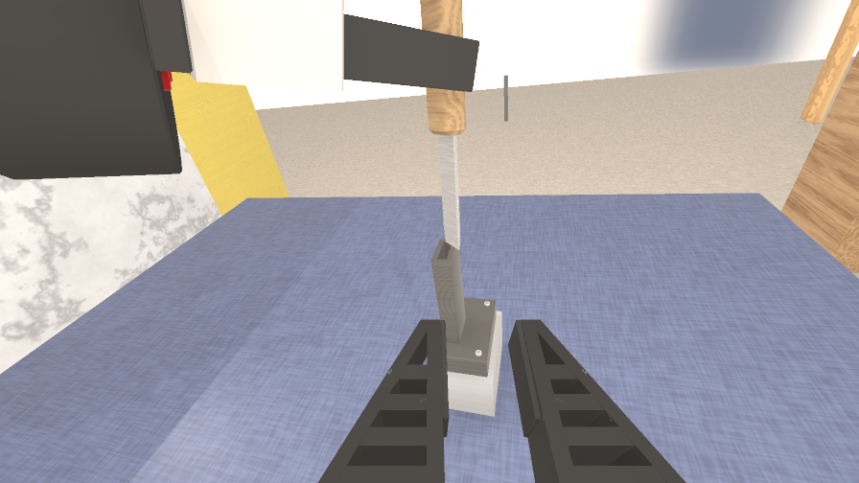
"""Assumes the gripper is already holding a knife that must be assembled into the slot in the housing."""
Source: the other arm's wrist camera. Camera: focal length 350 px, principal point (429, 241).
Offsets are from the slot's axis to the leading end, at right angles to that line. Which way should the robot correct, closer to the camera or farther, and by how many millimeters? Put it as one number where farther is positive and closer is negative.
+14.3 mm

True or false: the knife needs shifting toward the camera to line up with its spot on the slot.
False

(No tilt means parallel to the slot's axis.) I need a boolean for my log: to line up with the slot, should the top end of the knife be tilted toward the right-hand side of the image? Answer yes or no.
no

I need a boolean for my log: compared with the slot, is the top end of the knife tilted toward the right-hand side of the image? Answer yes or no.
yes

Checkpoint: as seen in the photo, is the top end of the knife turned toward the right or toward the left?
right

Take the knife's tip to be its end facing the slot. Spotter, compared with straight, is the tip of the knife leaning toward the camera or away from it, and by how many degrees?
Toward the camera, 10°

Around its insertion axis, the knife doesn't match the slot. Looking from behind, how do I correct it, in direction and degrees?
Clockwise by 43°

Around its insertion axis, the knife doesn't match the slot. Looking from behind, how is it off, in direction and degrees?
Counter-clockwise by 43°

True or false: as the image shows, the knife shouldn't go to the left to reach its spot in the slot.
False

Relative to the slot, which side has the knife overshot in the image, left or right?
Right

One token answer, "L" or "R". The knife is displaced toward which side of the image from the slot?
R
